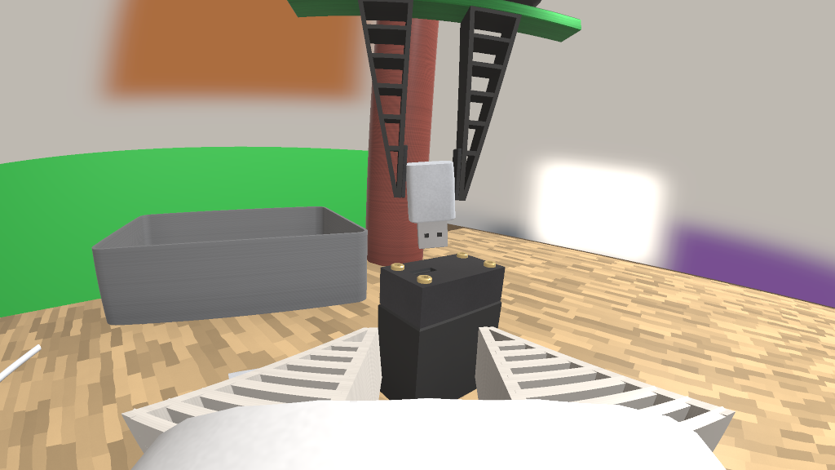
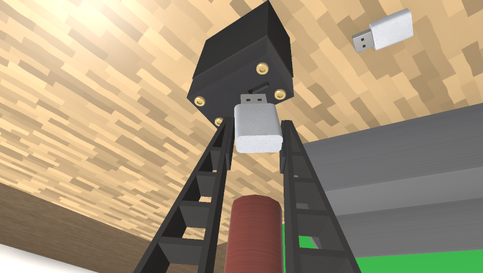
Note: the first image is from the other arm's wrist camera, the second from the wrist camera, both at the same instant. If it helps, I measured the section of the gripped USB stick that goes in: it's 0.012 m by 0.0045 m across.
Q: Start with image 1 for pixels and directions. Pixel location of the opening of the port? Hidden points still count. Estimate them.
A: (423, 270)

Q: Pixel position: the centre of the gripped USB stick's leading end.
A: (432, 246)

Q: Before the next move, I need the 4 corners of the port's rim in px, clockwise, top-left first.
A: (408, 271), (430, 267), (437, 270), (415, 274)

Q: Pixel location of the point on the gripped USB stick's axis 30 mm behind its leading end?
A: (429, 174)

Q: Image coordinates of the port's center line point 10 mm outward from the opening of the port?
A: (424, 248)

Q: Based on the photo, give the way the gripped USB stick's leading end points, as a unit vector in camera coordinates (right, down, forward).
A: [0.05, 0.94, 0.34]

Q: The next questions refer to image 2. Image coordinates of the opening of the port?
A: (259, 89)

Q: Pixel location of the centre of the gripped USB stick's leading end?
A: (253, 97)

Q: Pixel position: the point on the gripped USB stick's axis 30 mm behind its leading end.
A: (258, 136)

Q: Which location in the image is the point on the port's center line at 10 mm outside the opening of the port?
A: (258, 101)

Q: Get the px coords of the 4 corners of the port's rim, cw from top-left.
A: (247, 91), (267, 81), (271, 87), (252, 97)

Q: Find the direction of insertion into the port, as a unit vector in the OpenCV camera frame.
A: [0.08, -0.73, 0.68]

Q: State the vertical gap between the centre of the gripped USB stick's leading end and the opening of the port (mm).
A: 12 mm

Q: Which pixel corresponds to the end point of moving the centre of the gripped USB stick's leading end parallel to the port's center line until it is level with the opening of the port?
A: (254, 83)

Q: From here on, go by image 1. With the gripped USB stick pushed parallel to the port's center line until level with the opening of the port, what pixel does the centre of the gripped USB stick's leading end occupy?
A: (431, 273)

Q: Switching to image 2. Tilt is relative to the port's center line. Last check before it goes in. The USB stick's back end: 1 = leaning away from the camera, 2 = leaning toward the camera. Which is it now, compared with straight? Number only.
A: 2

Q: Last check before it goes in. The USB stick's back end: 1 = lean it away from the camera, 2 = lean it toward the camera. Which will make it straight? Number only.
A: 1

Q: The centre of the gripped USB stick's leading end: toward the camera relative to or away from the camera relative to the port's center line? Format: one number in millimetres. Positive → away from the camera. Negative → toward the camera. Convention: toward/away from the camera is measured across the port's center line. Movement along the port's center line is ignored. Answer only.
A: -4

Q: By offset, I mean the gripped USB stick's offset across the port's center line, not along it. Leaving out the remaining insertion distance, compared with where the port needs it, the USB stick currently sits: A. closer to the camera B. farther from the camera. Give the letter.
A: A

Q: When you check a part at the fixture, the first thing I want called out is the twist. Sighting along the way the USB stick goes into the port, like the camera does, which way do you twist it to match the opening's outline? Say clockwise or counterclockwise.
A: counterclockwise

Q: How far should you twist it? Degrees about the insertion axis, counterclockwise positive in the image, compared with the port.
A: +34

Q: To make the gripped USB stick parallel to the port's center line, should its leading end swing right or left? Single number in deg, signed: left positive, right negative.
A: -7

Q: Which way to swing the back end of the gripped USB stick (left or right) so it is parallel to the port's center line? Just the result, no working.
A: Left

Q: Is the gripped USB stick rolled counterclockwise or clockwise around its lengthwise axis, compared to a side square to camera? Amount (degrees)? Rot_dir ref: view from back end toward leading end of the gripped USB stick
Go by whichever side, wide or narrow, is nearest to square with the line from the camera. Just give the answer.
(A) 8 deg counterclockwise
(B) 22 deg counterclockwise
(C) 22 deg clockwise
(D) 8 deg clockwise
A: D
